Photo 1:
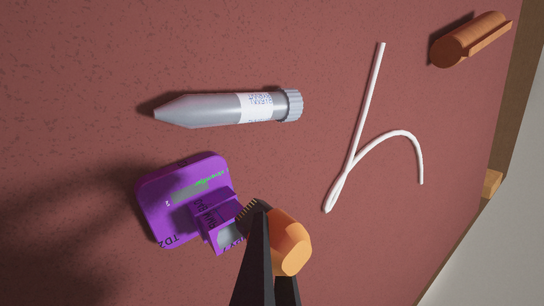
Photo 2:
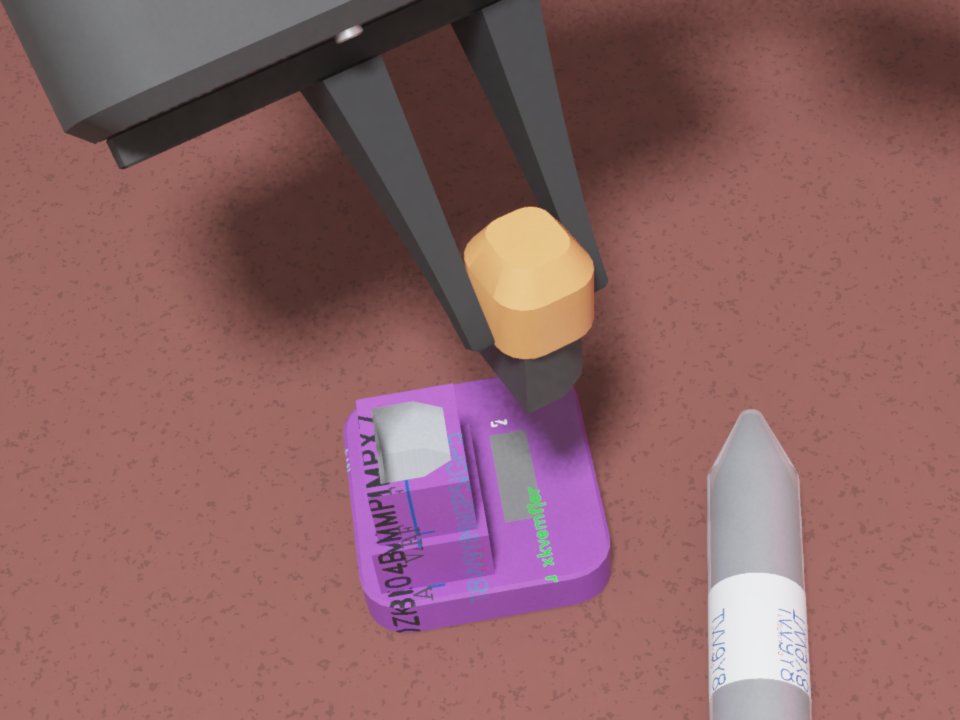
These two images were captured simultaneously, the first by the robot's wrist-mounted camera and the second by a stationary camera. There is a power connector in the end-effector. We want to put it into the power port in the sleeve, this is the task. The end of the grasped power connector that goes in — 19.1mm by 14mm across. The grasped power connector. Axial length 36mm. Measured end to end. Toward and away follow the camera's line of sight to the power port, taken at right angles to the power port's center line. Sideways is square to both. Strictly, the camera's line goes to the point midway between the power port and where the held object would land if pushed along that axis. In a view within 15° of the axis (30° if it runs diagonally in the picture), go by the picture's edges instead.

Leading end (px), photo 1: (251, 215)
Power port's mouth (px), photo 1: (232, 233)
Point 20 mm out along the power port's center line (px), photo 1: (248, 253)
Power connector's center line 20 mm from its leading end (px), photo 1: (273, 236)
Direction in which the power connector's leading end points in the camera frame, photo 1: [-0.57, -0.26, 0.78]
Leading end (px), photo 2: (532, 367)
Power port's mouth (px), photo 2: (411, 439)
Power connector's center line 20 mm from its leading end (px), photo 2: (530, 297)
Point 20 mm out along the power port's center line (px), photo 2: (398, 378)
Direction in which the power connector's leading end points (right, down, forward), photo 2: [0.05, 0.64, 0.76]
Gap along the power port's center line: 23.0 mm
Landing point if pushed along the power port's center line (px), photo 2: (541, 439)
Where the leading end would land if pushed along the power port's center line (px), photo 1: (231, 195)
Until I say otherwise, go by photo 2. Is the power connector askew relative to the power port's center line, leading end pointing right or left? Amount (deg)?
3° left
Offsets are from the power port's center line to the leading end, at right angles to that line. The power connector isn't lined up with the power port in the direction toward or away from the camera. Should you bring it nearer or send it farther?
Farther
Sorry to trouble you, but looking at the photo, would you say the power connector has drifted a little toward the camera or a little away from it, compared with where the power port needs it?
toward
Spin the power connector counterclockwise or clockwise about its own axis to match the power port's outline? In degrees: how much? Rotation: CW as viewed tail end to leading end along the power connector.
22° clockwise
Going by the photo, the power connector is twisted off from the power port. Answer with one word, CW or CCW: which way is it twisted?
CCW
